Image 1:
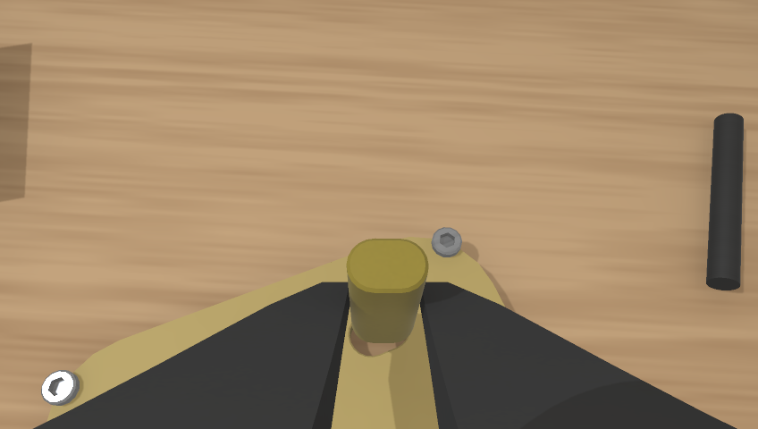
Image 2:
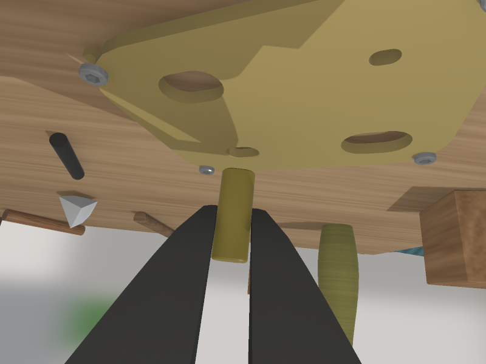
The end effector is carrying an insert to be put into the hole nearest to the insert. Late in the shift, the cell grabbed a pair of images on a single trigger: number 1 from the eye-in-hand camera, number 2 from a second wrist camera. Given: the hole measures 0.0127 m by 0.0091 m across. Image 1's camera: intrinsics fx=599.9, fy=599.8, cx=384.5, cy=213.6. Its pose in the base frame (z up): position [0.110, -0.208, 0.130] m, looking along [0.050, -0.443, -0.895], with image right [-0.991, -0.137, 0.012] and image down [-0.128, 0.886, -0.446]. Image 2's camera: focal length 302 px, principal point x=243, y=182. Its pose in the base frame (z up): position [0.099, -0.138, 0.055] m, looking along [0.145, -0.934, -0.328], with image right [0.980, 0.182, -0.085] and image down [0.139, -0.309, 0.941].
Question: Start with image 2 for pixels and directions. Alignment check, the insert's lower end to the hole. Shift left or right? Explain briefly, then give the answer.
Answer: Leading end at x=238, y=172, hole at x=242, y=153
Gap along the axis ≈ 8.2 mm
Pushed straight in, it lands at x=240, y=152
Its miss has a component of 1.6 px left
Scale that way ≈ 2.63 px/mm
Offset = 1.6 / 2.63 = 0.6 mm
So: right
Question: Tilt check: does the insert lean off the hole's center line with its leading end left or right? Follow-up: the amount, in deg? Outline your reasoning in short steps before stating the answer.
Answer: Leading end at x=238, y=172
30 mm back along its center line: x=229, y=254
If it were straight, that would be at x=231, y=254
The difference has a component of 1.2 px left
At about 2.96 px/mm, that's 1.2 / 2.96 = 0.4 mm
Its back end leans asin(0.4 / 30) = 1° that way, so its leading end points right
So: right, 1 deg
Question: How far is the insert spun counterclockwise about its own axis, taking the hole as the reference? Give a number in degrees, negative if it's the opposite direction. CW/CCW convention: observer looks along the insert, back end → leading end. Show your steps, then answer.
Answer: Across its leading end, its midline runs from x=224, y=170 to x=253, y=174
Matched to the hole, that would run from x=225, y=172 to x=253, y=171
So it's rolled about 22° clockwise
So: -22
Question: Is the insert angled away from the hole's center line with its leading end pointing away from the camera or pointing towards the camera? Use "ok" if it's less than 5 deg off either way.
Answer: ok
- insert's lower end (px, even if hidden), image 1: x=382, y=321
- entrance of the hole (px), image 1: x=379, y=330
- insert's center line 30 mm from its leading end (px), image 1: x=387, y=269
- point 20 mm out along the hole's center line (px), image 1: x=380, y=300
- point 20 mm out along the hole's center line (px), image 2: x=237, y=203
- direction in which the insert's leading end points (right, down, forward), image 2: [0.10, -0.93, 0.35]
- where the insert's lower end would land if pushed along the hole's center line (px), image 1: x=382, y=333
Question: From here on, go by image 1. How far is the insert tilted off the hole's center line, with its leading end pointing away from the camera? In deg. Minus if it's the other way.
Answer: 1
